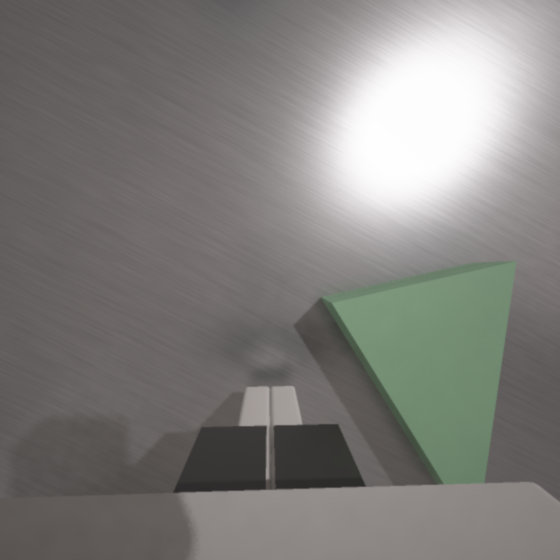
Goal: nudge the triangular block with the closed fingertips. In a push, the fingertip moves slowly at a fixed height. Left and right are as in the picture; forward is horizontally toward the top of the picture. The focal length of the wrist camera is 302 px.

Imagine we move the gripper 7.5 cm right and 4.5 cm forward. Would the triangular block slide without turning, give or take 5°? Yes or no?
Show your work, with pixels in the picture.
The push goes from (270, 396) to (437, 294).
In the picture, it goes mostly right.
The center of mass is at (426, 359).
The push's line passes above the center of mass.
Pushing right, above the center of mass, turns it clockwise.
Answer: No

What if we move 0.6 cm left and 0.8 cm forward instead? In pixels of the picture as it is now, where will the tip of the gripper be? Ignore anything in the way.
(257, 378)
